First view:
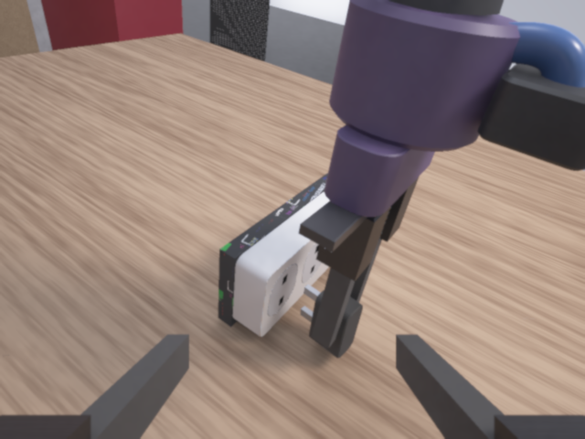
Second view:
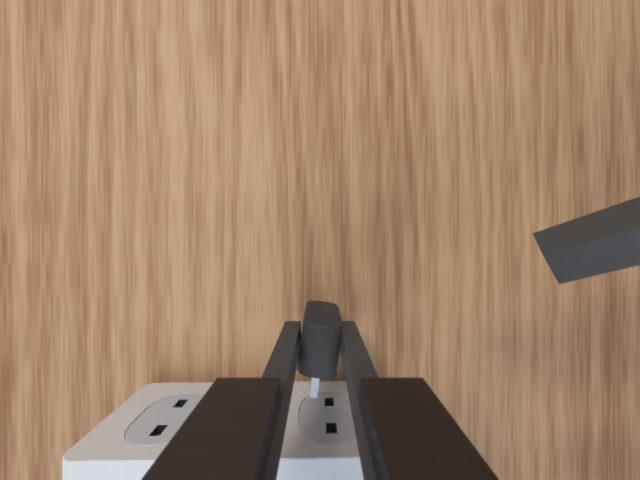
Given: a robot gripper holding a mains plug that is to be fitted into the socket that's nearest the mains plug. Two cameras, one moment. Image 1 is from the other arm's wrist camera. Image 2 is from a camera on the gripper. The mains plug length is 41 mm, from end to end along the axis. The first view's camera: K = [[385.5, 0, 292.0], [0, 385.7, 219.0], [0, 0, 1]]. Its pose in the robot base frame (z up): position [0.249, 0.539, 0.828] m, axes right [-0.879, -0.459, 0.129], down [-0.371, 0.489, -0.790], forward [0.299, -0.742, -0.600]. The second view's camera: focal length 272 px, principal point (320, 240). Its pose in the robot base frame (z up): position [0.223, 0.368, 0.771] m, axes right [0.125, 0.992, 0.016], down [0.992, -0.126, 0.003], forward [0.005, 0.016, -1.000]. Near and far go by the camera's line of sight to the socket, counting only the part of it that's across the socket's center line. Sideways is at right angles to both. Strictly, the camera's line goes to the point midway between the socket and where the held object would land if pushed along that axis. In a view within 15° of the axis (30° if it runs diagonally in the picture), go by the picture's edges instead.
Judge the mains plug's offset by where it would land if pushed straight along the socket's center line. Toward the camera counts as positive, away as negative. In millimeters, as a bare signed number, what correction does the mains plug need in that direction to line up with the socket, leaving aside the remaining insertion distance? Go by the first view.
11.4
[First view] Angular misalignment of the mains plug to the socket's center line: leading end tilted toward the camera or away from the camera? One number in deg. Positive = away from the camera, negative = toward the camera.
+7
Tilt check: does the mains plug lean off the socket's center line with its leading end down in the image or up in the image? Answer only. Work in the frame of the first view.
up
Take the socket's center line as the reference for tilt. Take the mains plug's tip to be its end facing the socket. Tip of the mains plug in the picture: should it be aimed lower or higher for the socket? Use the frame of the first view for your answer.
lower
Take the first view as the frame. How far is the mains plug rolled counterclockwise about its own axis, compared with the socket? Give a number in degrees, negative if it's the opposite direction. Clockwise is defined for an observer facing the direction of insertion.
-1
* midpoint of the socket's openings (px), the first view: (283, 290)
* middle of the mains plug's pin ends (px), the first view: (303, 299)
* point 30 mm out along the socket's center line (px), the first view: (318, 312)
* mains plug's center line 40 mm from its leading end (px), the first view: (349, 331)
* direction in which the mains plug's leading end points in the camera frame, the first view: [-0.75, -0.44, 0.50]
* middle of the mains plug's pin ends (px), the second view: (313, 382)
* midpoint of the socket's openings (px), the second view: (330, 414)
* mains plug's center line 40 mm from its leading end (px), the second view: (322, 313)
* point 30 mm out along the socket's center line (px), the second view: (330, 358)
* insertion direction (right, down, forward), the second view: [0.00, 1.00, 0.00]
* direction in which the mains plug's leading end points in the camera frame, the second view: [-0.12, 0.99, 0.05]
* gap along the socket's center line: 13.0 mm
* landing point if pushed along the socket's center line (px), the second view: (313, 405)
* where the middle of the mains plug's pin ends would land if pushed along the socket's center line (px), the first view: (288, 290)
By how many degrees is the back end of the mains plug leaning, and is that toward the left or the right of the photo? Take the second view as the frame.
7°, toward the right.
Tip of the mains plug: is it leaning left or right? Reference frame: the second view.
Left.
